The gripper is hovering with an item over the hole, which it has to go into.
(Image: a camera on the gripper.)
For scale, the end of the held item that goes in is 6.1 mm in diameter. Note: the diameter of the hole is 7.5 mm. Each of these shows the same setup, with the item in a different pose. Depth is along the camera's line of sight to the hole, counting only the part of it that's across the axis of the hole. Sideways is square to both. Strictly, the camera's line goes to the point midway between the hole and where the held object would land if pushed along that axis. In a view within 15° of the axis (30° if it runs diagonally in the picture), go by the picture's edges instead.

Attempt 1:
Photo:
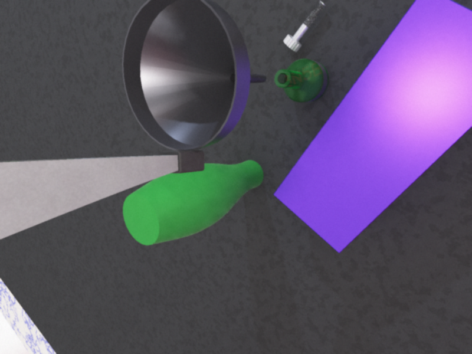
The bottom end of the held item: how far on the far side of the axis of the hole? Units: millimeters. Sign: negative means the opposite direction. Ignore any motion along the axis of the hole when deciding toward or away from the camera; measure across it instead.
4.4
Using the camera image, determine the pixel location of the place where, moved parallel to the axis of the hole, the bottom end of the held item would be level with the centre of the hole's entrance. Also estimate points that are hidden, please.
(276, 79)

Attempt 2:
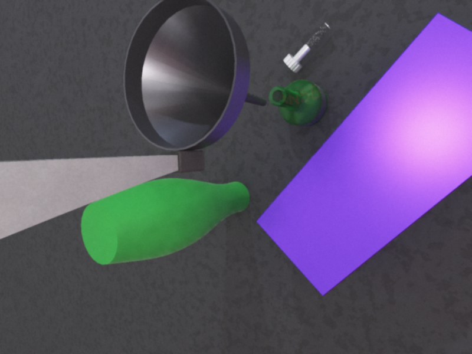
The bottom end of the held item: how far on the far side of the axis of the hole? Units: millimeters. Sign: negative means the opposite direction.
8.2
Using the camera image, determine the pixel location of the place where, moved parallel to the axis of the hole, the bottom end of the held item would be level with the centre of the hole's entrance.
(263, 102)

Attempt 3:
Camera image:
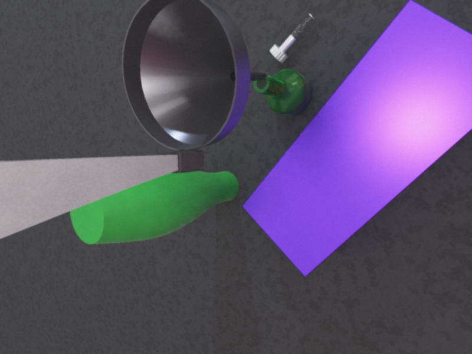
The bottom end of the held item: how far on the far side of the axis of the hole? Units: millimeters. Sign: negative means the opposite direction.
-0.6
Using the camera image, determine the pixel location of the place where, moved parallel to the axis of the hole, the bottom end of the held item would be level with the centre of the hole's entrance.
(264, 76)

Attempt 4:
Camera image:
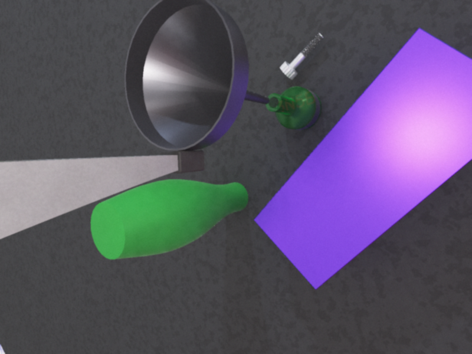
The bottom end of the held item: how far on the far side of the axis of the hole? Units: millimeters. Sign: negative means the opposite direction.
0.0
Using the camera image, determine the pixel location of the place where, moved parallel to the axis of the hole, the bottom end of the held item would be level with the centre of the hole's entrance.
(273, 102)

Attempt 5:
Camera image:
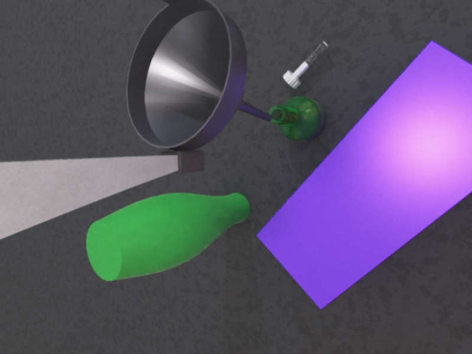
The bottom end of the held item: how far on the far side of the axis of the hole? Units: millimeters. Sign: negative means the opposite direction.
2.3
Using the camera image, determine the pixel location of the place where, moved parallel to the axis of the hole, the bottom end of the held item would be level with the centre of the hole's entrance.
(272, 118)

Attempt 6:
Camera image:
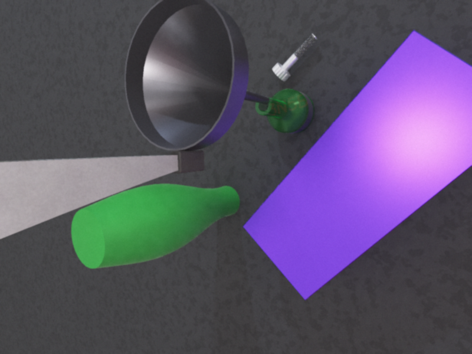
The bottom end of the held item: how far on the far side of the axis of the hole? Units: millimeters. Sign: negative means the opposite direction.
-1.1
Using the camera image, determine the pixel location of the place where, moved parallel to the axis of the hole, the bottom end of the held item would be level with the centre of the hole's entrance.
(266, 100)

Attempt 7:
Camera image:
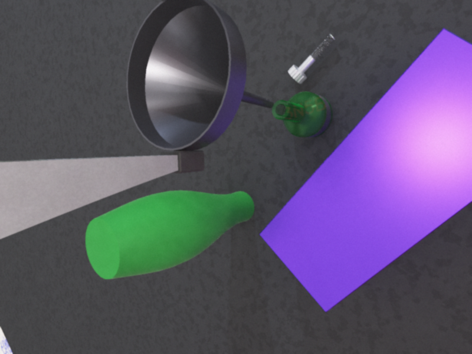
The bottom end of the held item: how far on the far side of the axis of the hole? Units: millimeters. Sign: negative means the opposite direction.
8.0
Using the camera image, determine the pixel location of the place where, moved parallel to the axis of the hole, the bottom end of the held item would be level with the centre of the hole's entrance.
(270, 104)

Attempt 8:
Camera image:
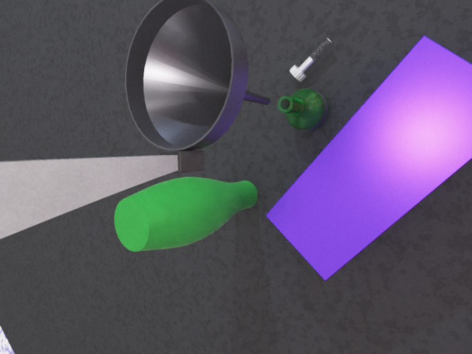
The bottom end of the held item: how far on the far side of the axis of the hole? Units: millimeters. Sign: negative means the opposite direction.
0.7
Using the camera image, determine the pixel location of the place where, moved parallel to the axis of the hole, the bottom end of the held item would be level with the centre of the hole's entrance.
(283, 105)
